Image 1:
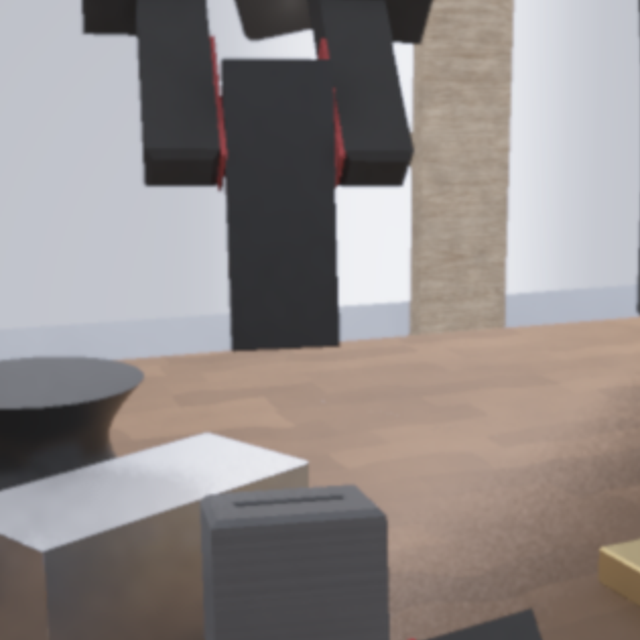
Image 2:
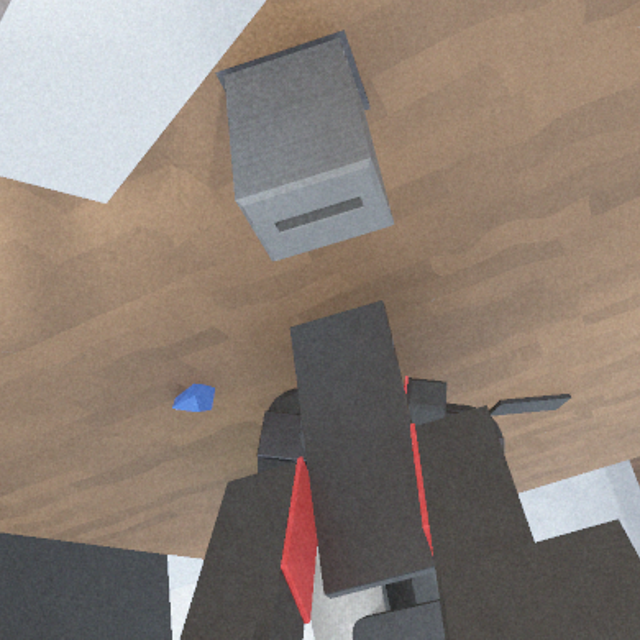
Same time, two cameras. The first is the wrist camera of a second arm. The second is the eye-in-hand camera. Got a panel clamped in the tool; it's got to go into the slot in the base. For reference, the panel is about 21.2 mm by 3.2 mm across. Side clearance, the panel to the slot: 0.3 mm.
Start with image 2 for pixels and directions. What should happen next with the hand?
It's lined up and straight, so slide it straight in.
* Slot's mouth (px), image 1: (290, 500)
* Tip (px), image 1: (285, 348)
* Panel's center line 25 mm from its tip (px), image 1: (281, 220)
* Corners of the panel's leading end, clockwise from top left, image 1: (230, 350), (337, 345), (340, 347), (232, 352)
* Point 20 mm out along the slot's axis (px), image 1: (287, 400)
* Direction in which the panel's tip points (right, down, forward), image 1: [0.03, 1.00, 0.09]
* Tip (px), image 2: (337, 316)
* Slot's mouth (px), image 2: (319, 215)
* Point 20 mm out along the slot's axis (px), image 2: (330, 280)
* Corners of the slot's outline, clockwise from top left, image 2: (274, 223), (359, 197), (363, 207), (279, 233)
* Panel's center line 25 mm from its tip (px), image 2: (356, 420)
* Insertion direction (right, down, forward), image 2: [-0.18, -0.76, 0.62]
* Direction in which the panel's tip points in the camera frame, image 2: [-0.17, -0.76, 0.62]
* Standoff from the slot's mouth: 30.1 mm
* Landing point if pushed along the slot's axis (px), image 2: (319, 215)
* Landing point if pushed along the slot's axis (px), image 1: (290, 500)
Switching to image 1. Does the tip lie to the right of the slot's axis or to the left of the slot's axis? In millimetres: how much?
0.0 mm
